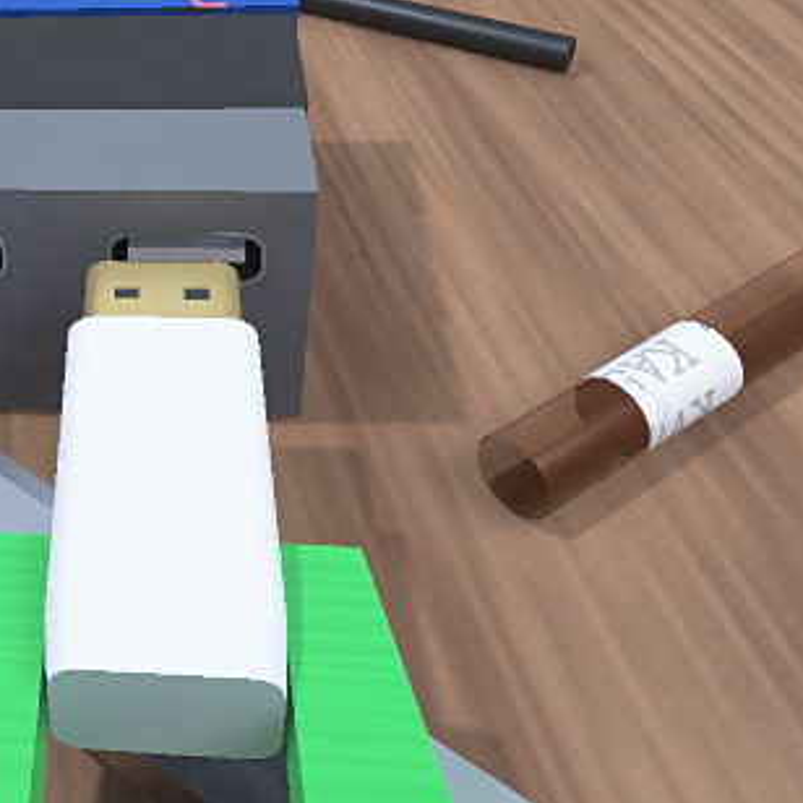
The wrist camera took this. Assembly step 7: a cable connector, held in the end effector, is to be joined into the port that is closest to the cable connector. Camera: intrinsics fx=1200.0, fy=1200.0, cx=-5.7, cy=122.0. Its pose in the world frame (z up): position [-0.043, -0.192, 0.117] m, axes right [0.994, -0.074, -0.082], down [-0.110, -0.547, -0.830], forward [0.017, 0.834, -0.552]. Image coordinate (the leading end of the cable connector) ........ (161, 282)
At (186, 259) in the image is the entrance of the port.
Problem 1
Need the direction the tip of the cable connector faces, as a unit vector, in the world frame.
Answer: [0.18, 0.98, -0.01]

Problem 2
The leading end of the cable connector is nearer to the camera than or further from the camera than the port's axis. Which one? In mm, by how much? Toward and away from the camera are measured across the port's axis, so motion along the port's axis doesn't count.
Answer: nearer, 0.3 mm

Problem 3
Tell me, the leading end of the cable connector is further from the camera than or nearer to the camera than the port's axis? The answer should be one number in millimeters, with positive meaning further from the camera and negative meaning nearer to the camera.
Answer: -0.3

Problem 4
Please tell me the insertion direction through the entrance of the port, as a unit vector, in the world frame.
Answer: [0.19, 0.98, 0.00]

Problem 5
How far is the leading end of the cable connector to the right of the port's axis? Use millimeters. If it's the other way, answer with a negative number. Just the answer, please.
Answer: -2.7

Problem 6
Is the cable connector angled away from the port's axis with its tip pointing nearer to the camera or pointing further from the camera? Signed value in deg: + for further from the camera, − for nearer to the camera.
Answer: 0

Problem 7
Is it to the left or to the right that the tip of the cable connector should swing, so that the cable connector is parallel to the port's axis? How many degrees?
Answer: right, 1°

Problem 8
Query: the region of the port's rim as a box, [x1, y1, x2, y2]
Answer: [110, 235, 263, 282]

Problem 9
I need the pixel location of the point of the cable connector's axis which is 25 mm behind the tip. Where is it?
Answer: (163, 458)

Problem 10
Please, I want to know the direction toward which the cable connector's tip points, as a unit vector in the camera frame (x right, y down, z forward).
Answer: [0.11, -0.55, 0.83]

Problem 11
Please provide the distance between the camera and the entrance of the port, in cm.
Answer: 14.0 cm

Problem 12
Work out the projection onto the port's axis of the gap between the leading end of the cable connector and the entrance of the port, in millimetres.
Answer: 4.3 mm

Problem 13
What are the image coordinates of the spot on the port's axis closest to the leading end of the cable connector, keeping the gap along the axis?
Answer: (186, 284)

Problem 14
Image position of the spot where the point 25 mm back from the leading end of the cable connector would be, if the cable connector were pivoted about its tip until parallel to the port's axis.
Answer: (160, 459)

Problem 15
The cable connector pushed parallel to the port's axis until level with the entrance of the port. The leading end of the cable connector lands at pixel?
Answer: (162, 257)

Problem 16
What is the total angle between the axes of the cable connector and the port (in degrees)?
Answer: 1°
